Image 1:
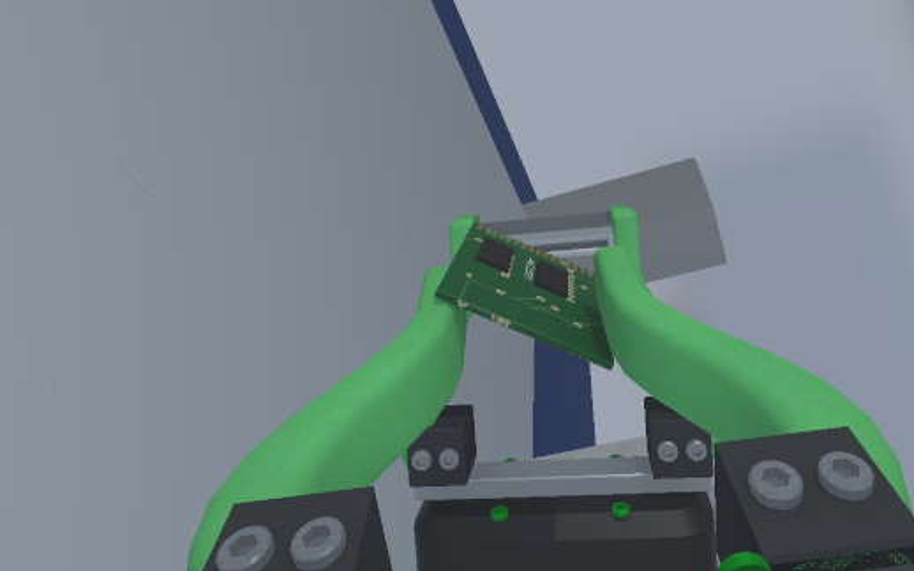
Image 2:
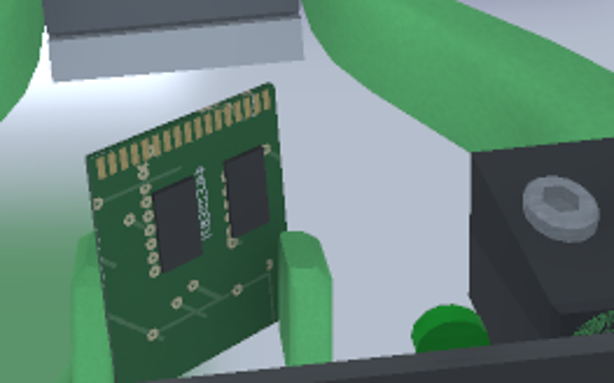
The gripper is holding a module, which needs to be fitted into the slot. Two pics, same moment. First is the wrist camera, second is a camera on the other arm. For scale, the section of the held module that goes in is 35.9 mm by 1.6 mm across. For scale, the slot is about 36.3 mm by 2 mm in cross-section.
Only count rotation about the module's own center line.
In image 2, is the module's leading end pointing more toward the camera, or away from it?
toward
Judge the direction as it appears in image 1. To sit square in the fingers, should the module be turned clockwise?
no
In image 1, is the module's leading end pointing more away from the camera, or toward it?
away
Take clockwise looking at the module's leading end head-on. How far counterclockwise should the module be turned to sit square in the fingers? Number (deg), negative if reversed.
-29
